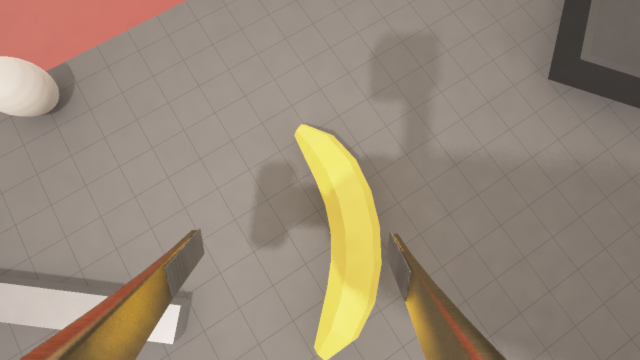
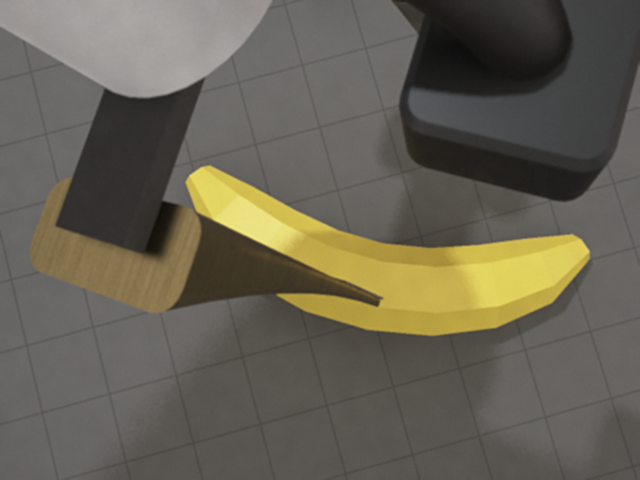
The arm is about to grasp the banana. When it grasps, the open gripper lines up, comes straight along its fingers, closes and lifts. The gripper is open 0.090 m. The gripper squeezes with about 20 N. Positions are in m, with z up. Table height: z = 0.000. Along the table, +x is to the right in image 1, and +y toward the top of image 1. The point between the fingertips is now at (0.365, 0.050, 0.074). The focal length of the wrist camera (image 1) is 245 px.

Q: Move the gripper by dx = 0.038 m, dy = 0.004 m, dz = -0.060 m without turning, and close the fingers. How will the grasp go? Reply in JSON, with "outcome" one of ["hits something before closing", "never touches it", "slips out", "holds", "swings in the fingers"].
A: {"outcome": "holds"}

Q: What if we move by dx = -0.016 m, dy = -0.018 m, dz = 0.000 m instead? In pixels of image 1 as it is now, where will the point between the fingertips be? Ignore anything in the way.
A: (261, 282)

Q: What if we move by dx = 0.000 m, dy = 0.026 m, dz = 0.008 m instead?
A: (295, 187)

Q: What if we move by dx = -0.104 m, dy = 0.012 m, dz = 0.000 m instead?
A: (84, 217)

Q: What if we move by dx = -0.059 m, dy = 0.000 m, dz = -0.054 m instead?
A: (218, 236)

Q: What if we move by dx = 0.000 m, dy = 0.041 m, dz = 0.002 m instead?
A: (296, 160)

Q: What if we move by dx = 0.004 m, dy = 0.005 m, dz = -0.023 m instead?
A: (305, 230)

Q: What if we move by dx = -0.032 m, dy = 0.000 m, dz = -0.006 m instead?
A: (234, 242)
